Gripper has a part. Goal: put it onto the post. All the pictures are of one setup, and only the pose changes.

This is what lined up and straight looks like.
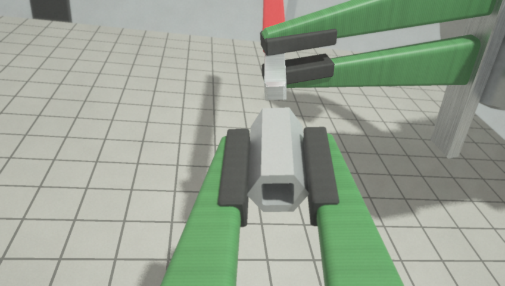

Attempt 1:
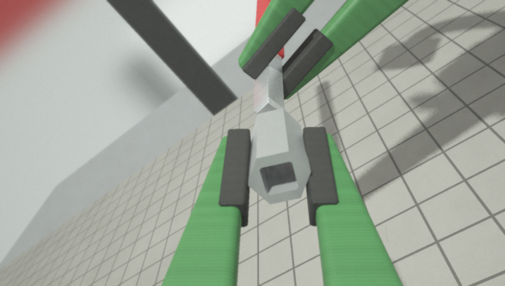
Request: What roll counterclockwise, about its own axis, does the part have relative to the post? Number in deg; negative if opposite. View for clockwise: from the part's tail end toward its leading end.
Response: -34

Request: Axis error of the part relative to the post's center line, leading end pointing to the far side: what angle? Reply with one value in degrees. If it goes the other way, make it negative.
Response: +14

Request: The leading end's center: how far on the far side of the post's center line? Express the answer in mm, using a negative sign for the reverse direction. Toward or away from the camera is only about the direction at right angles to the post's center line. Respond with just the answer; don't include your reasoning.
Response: +0.4

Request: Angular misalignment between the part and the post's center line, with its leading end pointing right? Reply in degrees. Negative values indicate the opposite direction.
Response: -1

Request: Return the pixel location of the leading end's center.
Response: (275, 130)

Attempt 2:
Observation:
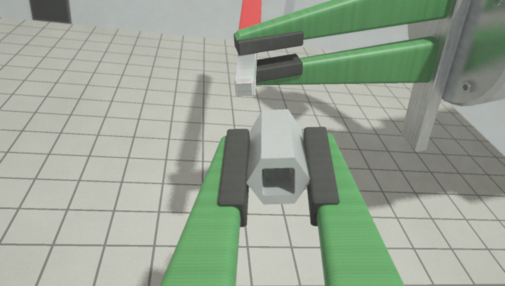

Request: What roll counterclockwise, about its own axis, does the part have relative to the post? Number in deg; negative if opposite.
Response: 0

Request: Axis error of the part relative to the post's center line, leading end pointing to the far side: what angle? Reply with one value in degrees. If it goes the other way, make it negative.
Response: +11

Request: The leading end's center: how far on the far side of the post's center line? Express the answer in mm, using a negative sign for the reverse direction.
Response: -4.7

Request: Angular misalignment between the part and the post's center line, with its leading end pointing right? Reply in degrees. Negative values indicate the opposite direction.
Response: 0

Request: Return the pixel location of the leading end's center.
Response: (275, 129)

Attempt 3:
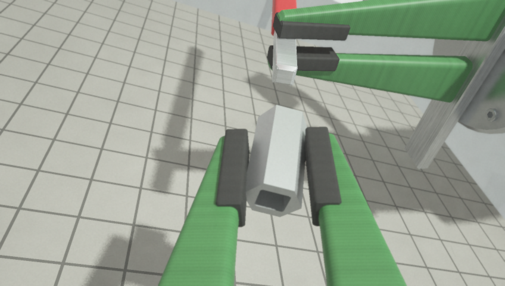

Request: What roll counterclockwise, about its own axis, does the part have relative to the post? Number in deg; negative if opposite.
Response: -5

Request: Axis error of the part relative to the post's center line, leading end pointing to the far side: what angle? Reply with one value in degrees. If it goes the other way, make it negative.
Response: -7

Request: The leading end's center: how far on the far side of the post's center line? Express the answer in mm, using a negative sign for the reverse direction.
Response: +1.9

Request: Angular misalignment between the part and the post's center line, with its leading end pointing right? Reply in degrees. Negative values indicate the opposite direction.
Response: +6

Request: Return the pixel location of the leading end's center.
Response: (283, 122)

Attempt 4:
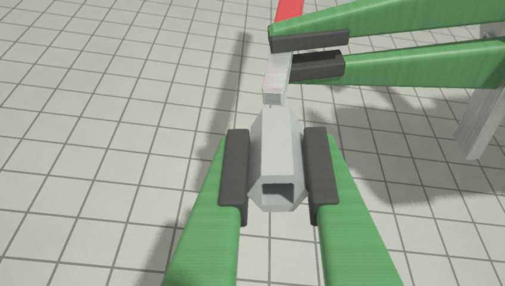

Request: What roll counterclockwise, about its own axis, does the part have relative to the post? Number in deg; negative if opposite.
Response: 0

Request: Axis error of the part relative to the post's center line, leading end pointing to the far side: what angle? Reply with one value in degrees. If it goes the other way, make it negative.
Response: +10

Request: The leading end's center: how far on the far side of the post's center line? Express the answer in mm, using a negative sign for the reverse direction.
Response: -1.1

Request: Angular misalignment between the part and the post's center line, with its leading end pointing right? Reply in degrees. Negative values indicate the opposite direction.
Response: -7

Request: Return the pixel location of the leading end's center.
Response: (276, 125)
